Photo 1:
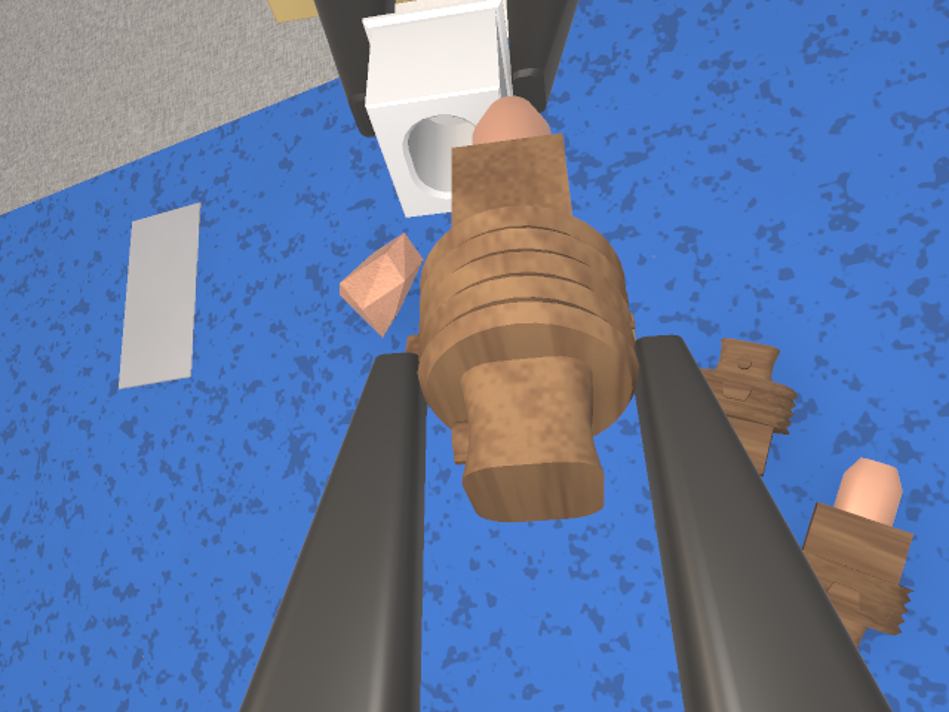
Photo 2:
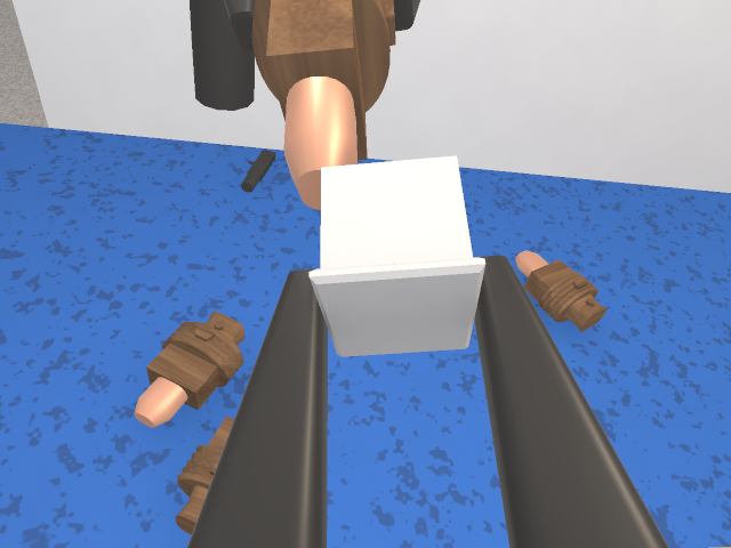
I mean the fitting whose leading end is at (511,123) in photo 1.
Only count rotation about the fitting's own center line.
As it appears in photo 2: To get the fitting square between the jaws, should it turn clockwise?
No
